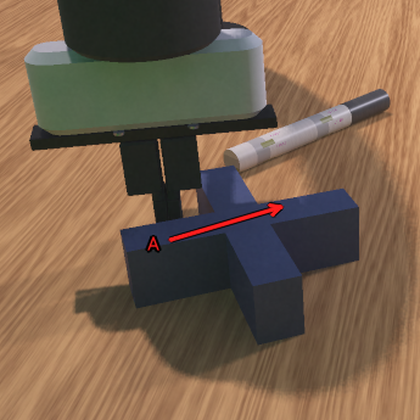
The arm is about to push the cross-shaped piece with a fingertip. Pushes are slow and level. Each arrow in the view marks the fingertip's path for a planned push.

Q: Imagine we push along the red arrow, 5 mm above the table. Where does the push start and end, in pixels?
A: From (170, 239) to (280, 207)

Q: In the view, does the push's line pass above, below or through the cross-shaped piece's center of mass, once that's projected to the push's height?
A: Above it

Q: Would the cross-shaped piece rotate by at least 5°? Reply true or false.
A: true
